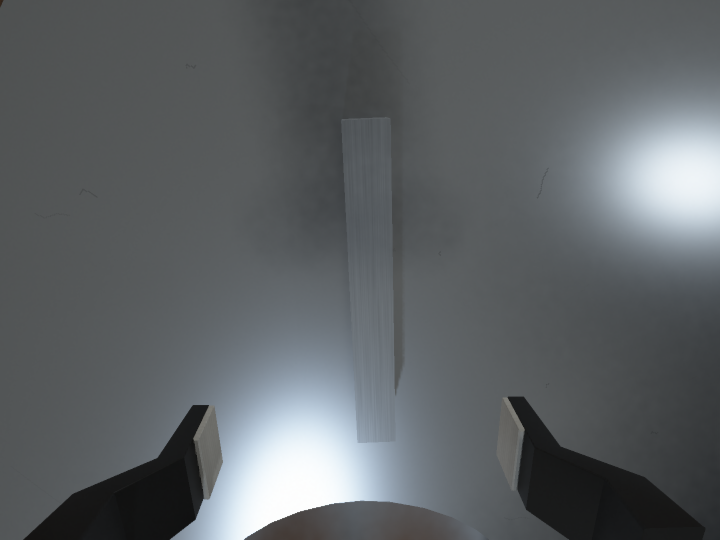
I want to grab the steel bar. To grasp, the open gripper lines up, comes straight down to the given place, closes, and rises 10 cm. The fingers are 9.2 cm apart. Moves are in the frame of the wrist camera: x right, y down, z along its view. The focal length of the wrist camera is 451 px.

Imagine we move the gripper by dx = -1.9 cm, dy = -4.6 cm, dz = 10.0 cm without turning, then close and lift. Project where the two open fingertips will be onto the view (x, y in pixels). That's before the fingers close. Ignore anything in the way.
[240, 284] and [407, 280]

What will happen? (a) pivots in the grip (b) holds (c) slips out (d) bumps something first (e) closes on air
b

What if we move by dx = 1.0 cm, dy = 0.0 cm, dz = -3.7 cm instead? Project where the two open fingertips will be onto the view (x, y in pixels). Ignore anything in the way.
[214, 488] and [586, 477]

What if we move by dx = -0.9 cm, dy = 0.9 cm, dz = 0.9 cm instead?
[200, 449] and [464, 442]

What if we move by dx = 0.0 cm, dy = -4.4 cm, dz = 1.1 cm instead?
[228, 296] and [489, 289]

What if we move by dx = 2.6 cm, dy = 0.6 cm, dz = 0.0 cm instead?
[299, 452] and [578, 444]

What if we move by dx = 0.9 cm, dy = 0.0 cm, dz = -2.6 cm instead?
[224, 468] and [562, 459]

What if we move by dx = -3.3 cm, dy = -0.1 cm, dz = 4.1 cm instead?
[170, 396] and [389, 390]

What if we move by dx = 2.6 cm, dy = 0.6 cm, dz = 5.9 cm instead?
[315, 400] and [514, 395]

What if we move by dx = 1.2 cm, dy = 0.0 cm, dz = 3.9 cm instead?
[277, 399] and [499, 393]
